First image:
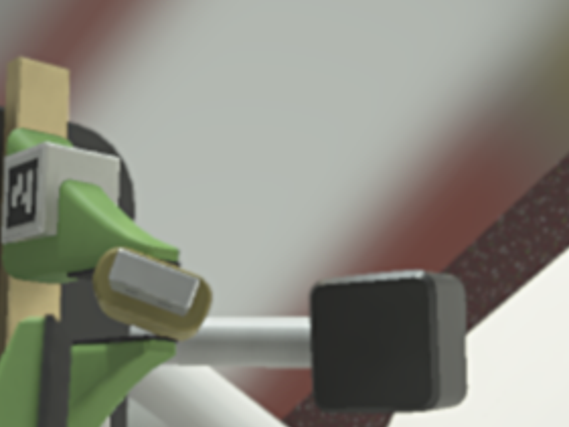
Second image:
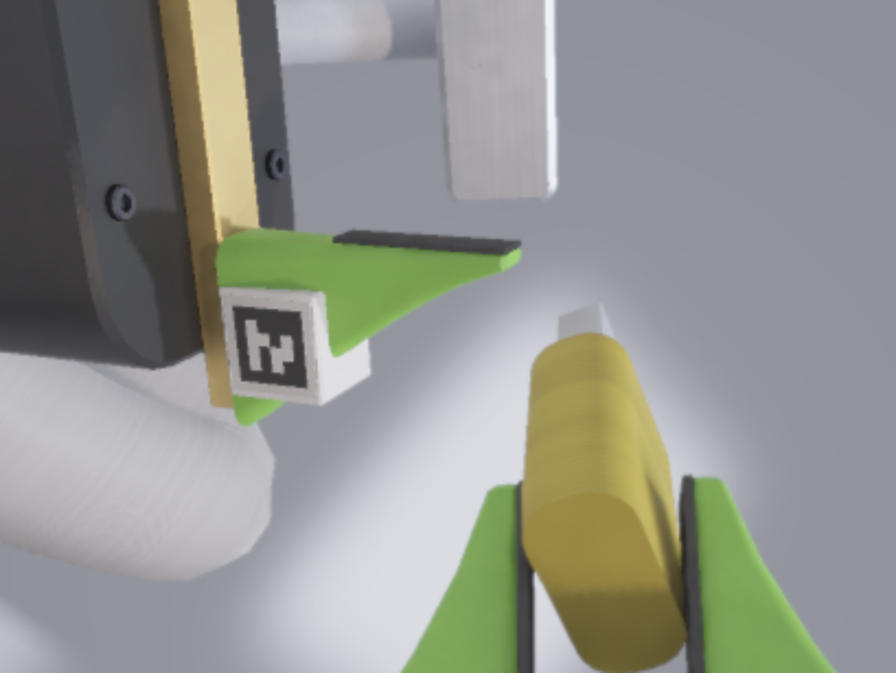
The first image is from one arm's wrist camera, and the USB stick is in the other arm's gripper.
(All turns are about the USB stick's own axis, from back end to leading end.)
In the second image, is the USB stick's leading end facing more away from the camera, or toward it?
away

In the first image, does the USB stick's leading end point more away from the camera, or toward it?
toward

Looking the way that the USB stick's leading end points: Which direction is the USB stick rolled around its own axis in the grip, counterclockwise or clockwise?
counterclockwise

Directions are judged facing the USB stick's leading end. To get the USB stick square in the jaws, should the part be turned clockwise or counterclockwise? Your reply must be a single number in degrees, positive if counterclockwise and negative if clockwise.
18

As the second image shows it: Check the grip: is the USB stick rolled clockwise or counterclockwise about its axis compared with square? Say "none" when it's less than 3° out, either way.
counterclockwise
